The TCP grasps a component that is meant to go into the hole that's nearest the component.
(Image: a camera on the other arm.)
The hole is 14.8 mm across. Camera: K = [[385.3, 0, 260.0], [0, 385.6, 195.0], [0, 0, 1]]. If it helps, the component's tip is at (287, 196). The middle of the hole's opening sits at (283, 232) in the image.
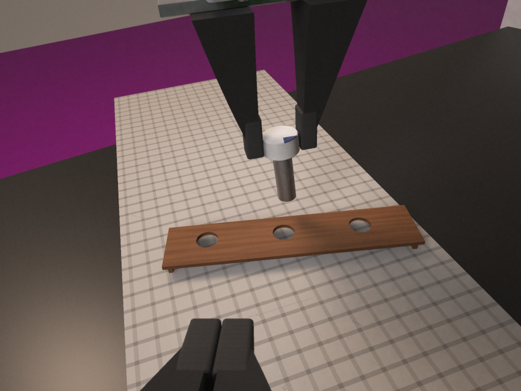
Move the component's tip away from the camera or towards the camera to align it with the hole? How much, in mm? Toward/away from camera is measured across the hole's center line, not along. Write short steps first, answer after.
Tip at (287, 196), hole at (283, 232)
Gap along the axis ≈ 18.3 mm
Pushed straight in, it lands at (287, 216)
Its miss has a component of 15.4 px away from the camera
Scale that way ≈ 0.98 px/mm
Offset = 15.4 / 0.98 = 15.7 mm
=> towards, 15.7 mm

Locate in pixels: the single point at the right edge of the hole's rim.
(294, 231)

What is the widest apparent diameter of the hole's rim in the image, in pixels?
22 px

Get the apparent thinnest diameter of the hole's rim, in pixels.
15 px

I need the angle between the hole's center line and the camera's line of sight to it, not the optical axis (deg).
47°

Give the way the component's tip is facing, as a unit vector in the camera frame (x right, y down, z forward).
[0.14, 0.79, 0.59]
